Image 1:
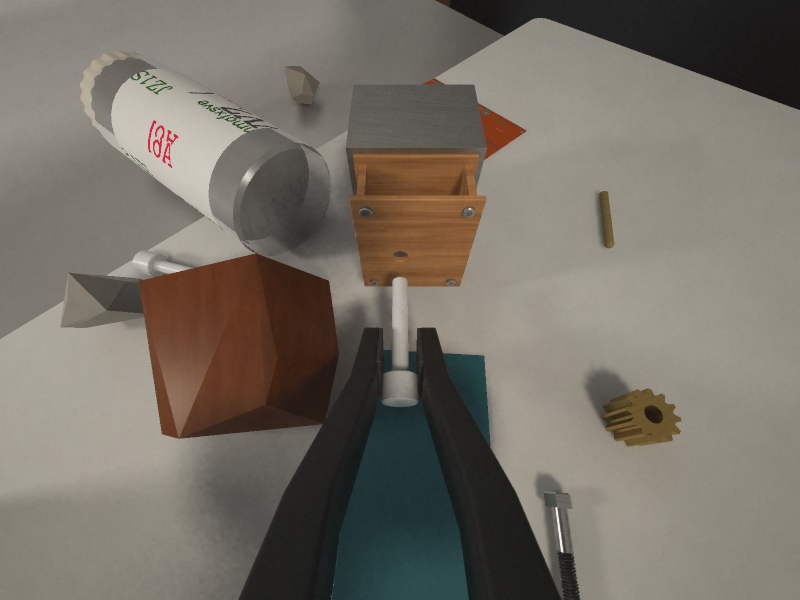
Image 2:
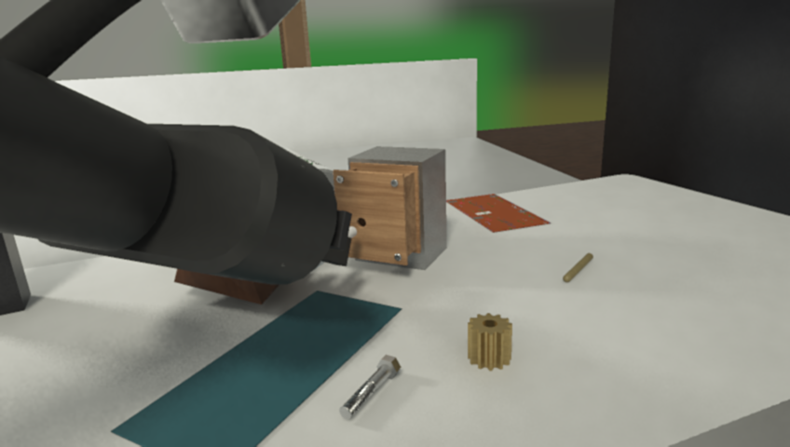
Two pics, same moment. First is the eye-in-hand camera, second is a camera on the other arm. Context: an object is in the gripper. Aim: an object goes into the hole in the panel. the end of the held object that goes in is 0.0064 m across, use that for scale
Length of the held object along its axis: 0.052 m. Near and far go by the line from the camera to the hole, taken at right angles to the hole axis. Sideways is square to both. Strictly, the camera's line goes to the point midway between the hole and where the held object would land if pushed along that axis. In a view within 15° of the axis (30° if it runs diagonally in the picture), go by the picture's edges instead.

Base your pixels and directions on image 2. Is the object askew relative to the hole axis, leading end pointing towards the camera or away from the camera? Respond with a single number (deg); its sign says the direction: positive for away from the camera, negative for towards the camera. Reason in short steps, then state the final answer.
If it were straight, the object would be seen about 35° from end-on
It's seen about 35° from end-on
Its back end leans 35 - 35 = 0°
So: 0
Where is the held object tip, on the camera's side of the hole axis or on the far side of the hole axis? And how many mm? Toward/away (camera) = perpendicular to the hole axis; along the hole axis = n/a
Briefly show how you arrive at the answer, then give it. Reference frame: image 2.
Image 2: leading end at (352, 231), hole at (361, 222)
Image 1: leading end at (399, 280), hole at (400, 256)
Let g be the gap along the axis, d the offset away from image 2's camera, and s the offset downward in image 2
s ≈ 1.6 mm
In image 2 it looks 7.4 mm out along the axis: 0.56 g + 0.83 d = 7.4
In image 1 it looks 10.3 mm out along the axis: 0.8 g + 0.33 d + 0.49 s = 10.3
Solving: g = 11.4 mm, d = 1.2 mm
So: 1.2 mm to the far side
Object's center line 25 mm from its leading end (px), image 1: (399, 333)
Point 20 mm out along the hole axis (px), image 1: (400, 295)
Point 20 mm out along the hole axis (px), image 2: (345, 232)
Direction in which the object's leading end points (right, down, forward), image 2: [0.42, -0.30, 0.86]
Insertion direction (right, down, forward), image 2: [0.42, -0.31, 0.85]
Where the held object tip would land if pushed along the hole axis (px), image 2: (361, 225)
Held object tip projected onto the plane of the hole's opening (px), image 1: (399, 259)
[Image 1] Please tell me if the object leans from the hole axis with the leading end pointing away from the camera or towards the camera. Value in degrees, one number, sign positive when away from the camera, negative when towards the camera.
1
